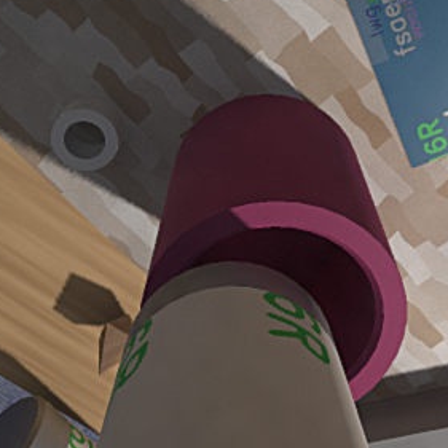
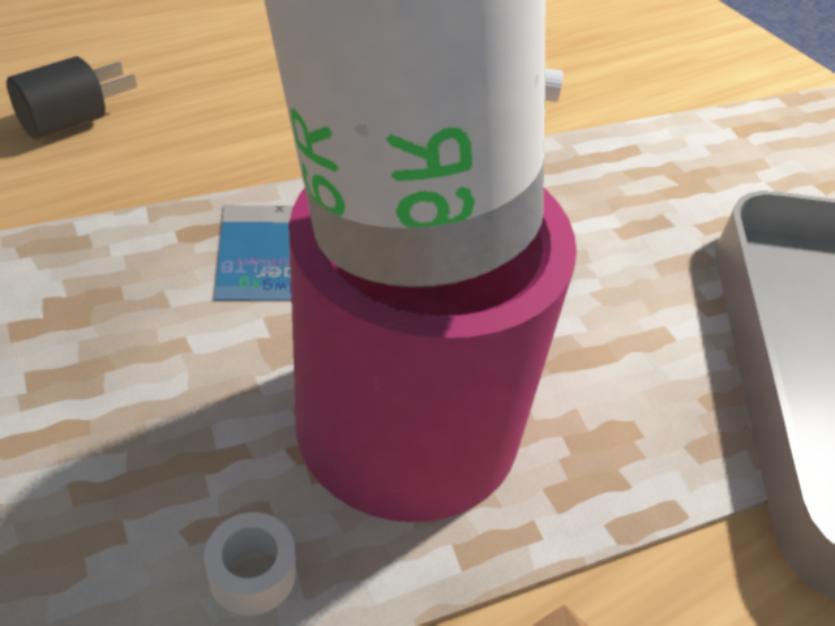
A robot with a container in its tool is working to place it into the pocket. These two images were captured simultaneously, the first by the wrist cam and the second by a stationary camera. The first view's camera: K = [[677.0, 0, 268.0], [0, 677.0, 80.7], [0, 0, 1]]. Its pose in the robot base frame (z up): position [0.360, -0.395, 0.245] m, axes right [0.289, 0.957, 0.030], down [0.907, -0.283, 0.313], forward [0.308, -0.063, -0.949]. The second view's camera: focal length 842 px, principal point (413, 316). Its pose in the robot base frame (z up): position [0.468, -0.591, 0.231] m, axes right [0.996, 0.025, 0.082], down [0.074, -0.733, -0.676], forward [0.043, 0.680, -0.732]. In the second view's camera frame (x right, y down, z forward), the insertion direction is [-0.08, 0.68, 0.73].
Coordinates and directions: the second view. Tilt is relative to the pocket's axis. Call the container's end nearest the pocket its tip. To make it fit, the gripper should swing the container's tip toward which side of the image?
Left
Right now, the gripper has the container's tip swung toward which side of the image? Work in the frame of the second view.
Right
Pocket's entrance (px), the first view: (274, 321)
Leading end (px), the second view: (428, 219)
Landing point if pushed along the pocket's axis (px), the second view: (423, 260)
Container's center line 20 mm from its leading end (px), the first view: (230, 403)
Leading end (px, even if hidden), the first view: (229, 358)
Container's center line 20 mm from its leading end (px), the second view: (420, 146)
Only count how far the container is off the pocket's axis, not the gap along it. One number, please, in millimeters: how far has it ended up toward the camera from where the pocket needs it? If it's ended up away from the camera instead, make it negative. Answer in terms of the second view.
+12.1 mm
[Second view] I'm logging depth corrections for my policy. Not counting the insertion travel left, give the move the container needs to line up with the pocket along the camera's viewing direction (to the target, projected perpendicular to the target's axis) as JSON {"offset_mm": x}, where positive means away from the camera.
{"offset_mm": 12.1}
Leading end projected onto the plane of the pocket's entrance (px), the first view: (231, 324)
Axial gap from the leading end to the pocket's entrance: 13.5 mm
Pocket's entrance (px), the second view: (433, 229)
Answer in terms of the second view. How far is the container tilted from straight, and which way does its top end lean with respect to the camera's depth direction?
5 degrees, top end away from the camera
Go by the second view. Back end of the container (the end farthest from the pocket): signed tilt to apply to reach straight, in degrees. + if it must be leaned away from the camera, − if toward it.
-5°
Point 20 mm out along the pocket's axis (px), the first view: (277, 372)
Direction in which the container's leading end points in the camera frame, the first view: [-0.07, -0.12, 0.99]
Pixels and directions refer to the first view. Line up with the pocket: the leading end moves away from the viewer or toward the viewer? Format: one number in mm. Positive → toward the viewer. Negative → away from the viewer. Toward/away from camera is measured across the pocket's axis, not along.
1.0
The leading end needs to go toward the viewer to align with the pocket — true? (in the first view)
Yes
